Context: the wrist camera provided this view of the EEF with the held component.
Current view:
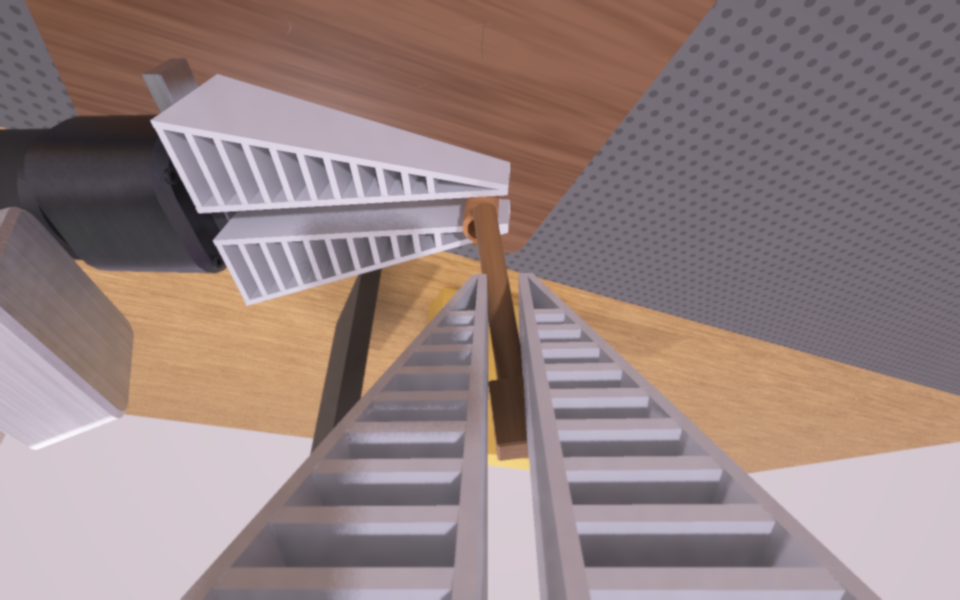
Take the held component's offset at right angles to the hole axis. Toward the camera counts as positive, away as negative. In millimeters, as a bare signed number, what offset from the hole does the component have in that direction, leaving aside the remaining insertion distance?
7

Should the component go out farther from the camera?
Yes

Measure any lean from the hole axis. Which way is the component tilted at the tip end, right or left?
Left

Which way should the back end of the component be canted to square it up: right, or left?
It should be canted left.

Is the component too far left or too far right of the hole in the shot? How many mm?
Right, 1 mm

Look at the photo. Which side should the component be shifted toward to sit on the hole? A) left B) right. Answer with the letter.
A

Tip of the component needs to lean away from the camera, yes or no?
Yes
